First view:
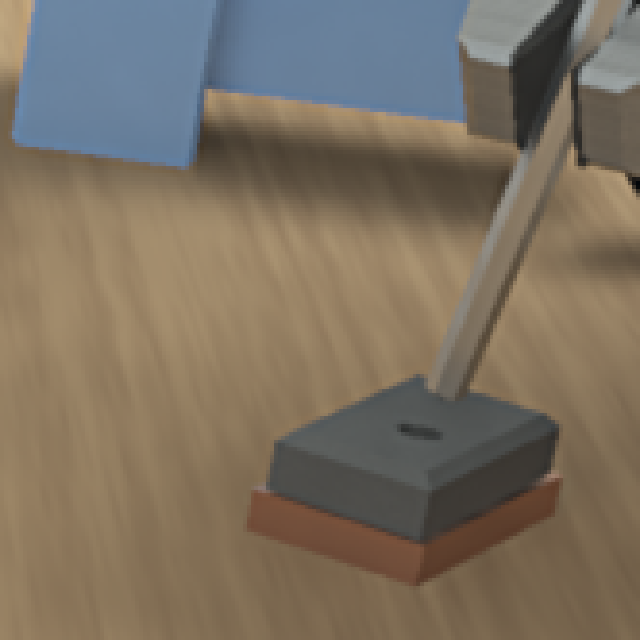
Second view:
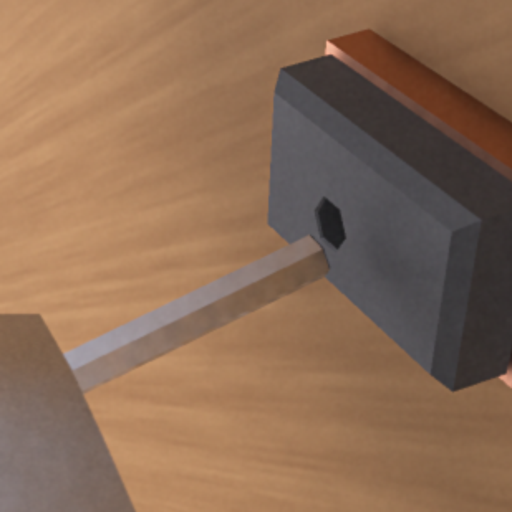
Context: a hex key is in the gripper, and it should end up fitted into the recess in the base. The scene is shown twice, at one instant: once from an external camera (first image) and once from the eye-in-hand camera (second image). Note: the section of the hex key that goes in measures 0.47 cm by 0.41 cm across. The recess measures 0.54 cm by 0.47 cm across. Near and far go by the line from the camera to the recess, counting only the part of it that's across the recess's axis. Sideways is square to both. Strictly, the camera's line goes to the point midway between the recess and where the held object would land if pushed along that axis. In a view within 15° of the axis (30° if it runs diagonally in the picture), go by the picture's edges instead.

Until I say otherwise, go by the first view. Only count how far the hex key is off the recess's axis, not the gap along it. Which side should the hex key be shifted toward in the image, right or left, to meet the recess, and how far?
Left, 2 mm
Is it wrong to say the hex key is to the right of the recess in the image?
No
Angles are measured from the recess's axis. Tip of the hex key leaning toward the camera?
No
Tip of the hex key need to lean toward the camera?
Yes
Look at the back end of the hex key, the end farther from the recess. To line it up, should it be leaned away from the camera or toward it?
Away
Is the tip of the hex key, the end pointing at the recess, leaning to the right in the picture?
No
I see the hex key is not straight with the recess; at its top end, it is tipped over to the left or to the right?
It is tipped to the right.
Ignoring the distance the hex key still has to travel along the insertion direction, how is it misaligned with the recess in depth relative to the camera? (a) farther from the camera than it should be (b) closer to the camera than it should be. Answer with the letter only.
a
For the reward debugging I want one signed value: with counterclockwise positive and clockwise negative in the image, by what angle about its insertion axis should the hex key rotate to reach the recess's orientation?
8°
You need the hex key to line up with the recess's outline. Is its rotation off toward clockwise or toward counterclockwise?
It's off toward clockwise.
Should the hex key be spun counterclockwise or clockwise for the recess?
Counterclockwise
